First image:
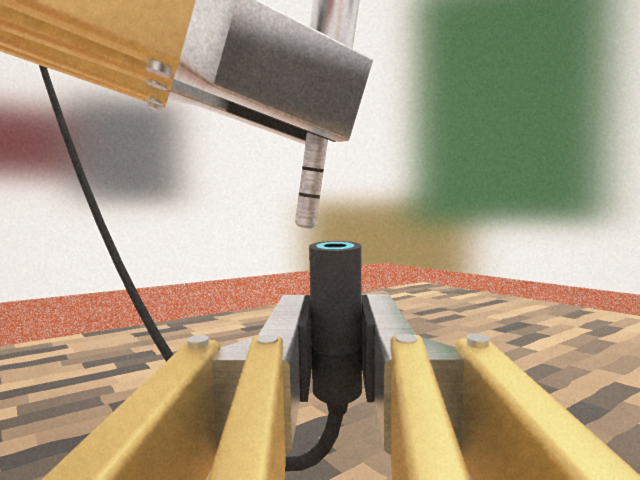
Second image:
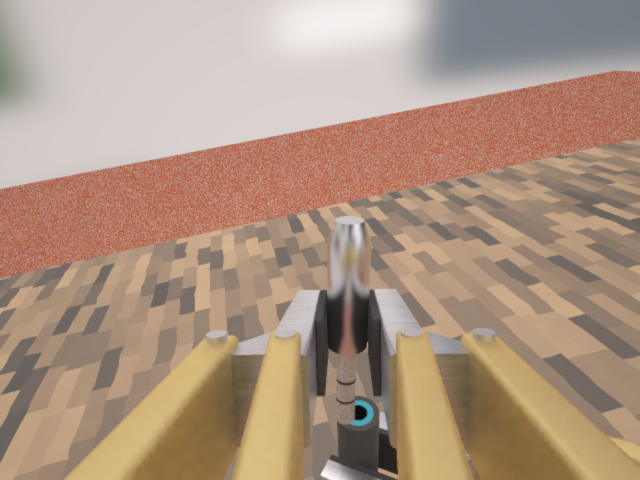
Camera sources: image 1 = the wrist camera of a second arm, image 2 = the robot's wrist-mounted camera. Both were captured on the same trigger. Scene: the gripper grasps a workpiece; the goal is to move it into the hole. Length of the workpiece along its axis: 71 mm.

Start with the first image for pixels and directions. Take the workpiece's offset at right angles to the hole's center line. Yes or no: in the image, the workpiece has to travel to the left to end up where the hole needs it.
No
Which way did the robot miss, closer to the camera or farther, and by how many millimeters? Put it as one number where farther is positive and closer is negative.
+1.6 mm
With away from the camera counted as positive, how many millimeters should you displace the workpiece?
-1.6 mm
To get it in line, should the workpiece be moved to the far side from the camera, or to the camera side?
To the camera side, 1.6 mm.
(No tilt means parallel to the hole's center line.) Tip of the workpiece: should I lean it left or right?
Right.
